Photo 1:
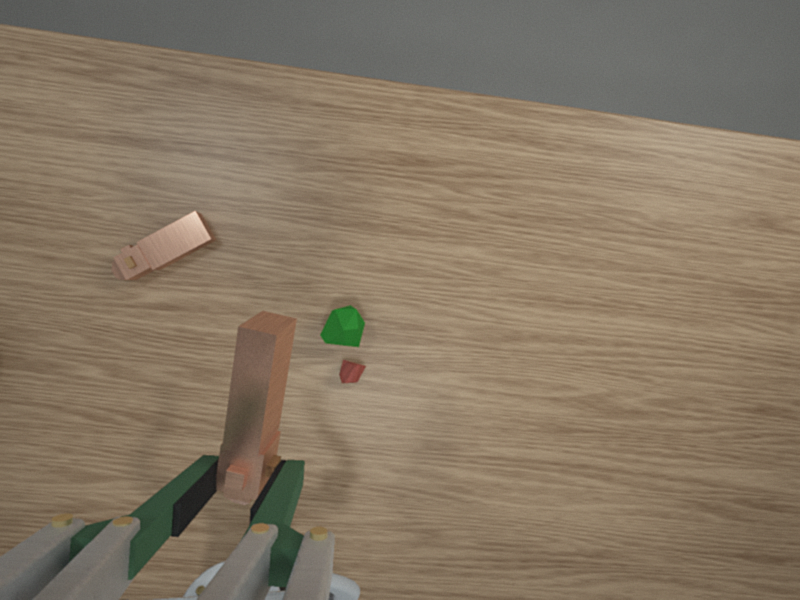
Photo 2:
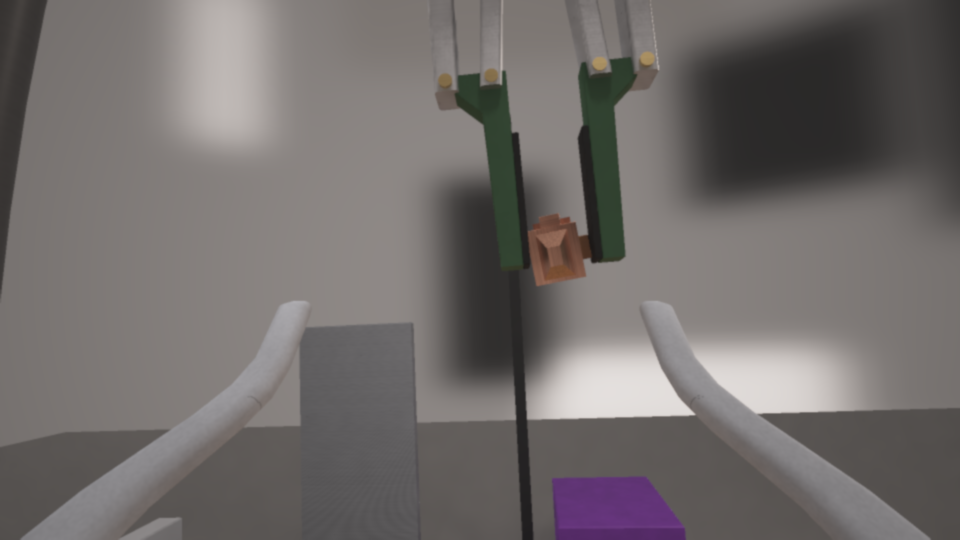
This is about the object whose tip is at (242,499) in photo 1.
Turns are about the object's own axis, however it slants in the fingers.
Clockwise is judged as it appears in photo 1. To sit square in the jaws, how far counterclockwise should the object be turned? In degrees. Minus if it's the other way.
7

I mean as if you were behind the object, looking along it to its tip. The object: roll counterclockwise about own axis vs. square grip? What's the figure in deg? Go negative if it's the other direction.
-7
